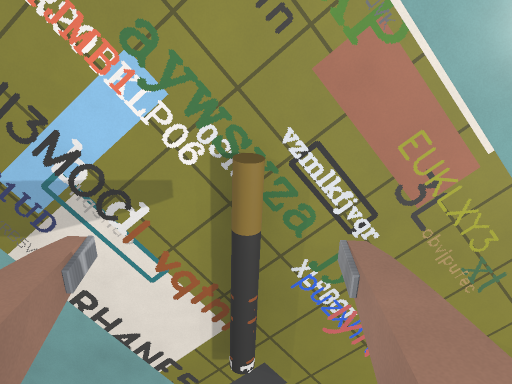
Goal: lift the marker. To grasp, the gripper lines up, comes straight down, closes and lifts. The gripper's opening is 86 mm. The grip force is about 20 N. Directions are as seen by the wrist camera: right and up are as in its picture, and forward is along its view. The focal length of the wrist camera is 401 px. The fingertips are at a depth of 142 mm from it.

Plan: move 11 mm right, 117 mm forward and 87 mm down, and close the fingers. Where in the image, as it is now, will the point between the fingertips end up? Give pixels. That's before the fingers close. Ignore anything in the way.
(251, 356)

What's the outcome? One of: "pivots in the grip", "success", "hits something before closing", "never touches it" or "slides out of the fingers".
success

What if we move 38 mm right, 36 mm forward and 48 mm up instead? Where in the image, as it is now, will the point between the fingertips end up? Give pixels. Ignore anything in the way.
(309, 129)

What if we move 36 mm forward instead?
(225, 236)

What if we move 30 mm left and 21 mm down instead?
(132, 306)

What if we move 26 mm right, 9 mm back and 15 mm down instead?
(291, 297)

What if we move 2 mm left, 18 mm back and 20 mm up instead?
(205, 191)

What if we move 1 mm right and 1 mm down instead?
(221, 251)

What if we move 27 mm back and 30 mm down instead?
(208, 364)
